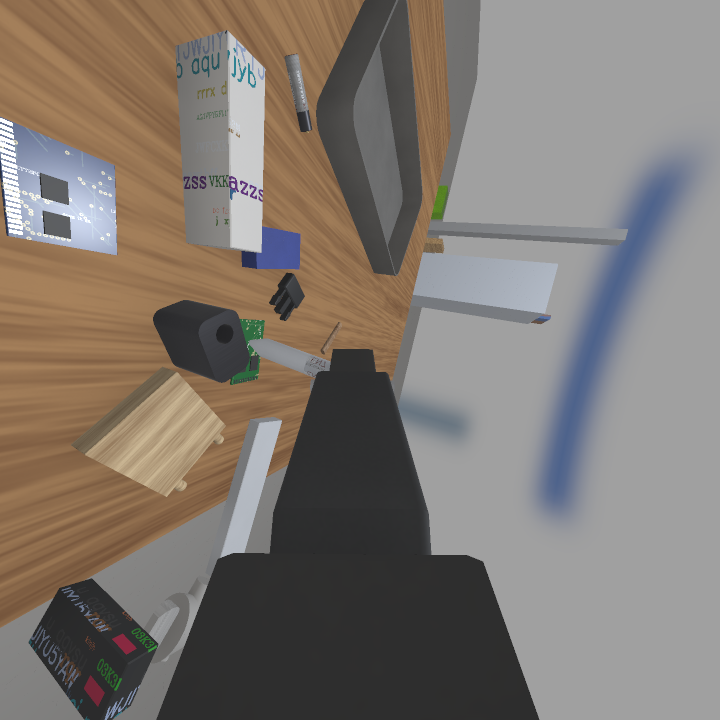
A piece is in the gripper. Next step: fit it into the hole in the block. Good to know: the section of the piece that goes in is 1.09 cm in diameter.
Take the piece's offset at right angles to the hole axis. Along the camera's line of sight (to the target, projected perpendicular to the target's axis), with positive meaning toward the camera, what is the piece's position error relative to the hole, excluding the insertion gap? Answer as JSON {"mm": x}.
{"mm": 1.7}
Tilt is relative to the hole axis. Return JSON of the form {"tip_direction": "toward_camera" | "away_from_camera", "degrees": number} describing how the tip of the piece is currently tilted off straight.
{"tip_direction": "toward_camera", "degrees": 7}
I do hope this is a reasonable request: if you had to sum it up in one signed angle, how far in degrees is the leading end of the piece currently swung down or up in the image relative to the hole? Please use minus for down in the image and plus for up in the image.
+5°
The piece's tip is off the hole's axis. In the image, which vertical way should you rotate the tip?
Down
